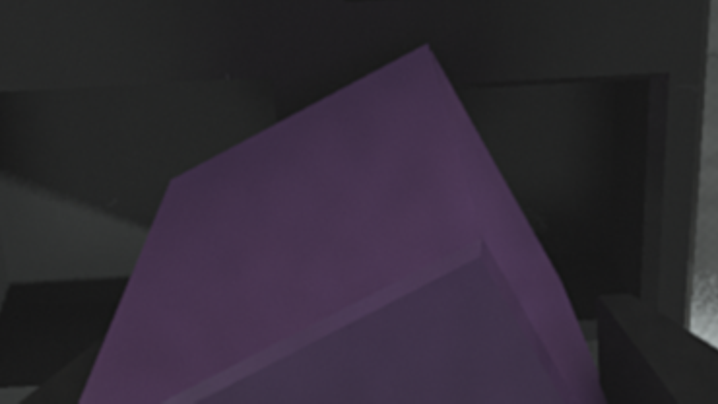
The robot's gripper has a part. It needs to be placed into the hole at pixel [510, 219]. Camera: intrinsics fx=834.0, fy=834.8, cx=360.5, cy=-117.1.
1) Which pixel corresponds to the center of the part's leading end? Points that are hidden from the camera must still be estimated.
(368, 228)

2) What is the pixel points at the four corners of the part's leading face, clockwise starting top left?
(180, 179), (424, 49), (551, 275), (316, 395)

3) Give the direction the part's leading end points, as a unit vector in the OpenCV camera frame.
[-0.02, -0.15, 0.99]

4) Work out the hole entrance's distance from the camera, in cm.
13.7 cm

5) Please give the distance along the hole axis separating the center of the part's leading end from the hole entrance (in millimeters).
5.2

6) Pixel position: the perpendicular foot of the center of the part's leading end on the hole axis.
(517, 242)

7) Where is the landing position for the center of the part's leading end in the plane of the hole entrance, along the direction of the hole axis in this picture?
(367, 205)

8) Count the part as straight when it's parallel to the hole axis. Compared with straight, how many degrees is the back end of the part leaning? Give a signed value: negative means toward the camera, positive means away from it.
-6°

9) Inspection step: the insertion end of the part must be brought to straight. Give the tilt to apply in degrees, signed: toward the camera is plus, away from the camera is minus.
6°

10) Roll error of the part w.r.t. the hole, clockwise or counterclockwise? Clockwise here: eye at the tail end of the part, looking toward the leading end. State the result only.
counterclockwise

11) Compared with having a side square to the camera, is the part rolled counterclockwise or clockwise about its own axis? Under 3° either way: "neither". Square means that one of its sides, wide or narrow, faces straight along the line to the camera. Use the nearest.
counterclockwise

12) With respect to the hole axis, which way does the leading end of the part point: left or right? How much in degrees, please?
1° left

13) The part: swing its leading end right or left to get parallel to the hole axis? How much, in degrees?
1° right

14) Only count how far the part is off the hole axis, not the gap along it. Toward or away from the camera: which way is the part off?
Toward the camera

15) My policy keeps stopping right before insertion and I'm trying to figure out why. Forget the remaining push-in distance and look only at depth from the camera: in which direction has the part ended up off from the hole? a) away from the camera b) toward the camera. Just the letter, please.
b
